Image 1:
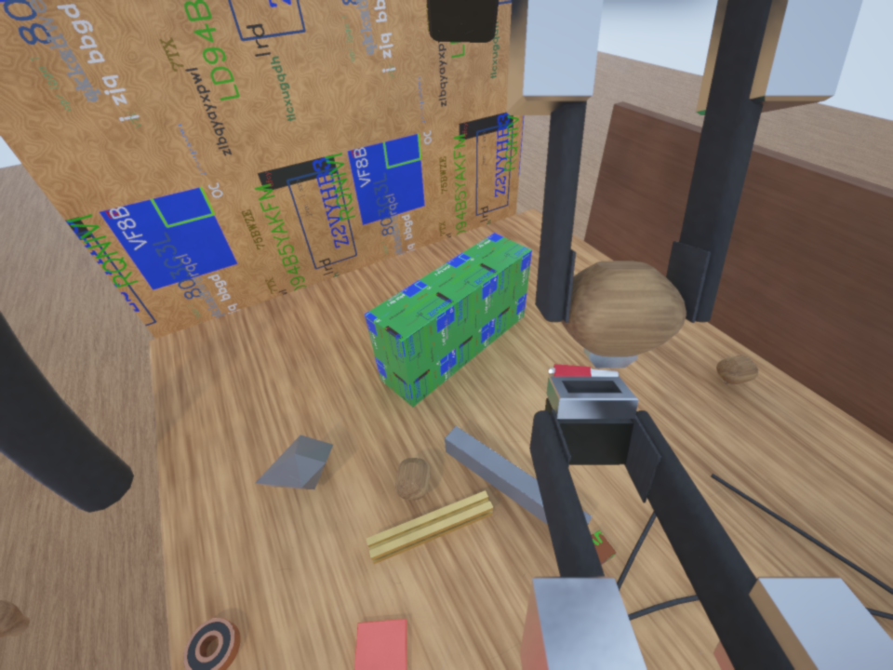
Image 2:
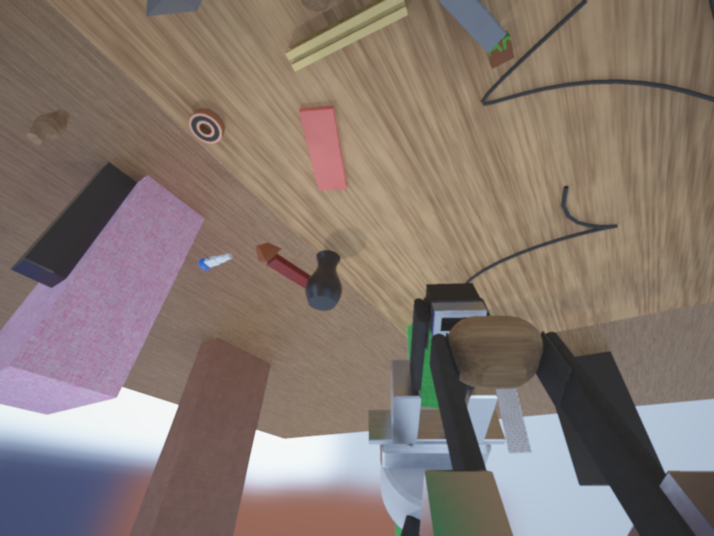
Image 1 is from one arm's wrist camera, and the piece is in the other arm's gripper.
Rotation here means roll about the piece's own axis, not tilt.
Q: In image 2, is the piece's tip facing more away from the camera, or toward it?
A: Away
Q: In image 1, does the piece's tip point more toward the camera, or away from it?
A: Away
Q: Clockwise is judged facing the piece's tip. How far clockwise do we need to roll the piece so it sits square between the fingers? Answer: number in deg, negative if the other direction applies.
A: 0
